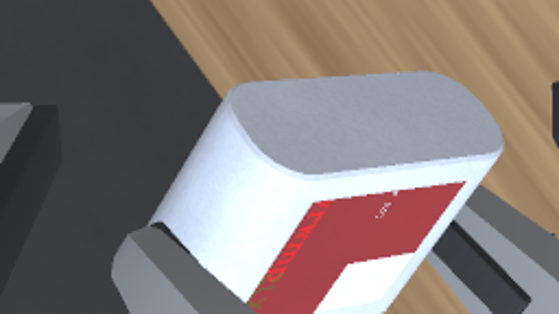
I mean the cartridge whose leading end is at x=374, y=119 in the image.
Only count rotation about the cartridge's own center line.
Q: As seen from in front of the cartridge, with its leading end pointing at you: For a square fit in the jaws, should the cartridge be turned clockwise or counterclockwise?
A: Counterclockwise
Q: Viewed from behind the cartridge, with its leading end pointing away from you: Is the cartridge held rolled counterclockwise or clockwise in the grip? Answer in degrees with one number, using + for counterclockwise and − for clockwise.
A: 12.5
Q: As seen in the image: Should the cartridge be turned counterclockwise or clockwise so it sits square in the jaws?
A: Counterclockwise
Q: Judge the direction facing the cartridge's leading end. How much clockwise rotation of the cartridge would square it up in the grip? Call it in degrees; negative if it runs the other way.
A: -12.5
